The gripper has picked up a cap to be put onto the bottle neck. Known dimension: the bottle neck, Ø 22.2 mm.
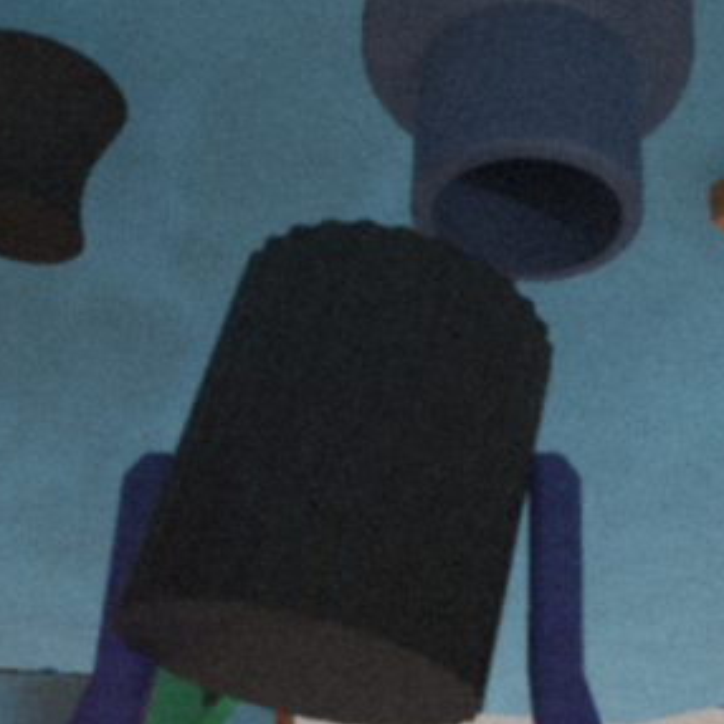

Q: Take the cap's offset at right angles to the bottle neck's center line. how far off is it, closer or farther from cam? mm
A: closer, 4.1 mm

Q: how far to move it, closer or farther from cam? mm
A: farther, 4.1 mm

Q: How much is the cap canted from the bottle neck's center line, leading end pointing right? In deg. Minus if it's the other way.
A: 10

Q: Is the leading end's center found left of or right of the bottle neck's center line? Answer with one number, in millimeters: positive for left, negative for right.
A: 11.3

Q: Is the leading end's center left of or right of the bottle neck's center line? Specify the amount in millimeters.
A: left, 11.3 mm

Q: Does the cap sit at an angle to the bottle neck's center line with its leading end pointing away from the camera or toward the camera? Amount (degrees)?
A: away, 6°

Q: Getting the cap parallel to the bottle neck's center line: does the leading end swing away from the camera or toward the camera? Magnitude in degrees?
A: toward, 6°

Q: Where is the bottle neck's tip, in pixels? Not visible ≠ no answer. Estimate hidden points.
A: [527, 221]

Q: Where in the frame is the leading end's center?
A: [398, 332]

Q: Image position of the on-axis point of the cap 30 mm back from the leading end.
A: [304, 661]

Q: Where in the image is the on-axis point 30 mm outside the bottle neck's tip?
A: [525, 519]

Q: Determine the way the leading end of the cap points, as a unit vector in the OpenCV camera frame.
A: [0.17, -0.89, 0.43]

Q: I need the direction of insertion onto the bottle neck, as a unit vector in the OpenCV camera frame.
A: [0.00, -0.95, 0.32]

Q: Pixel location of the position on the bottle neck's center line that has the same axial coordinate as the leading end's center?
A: [526, 360]

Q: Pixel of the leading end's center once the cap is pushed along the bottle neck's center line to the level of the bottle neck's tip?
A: [405, 187]
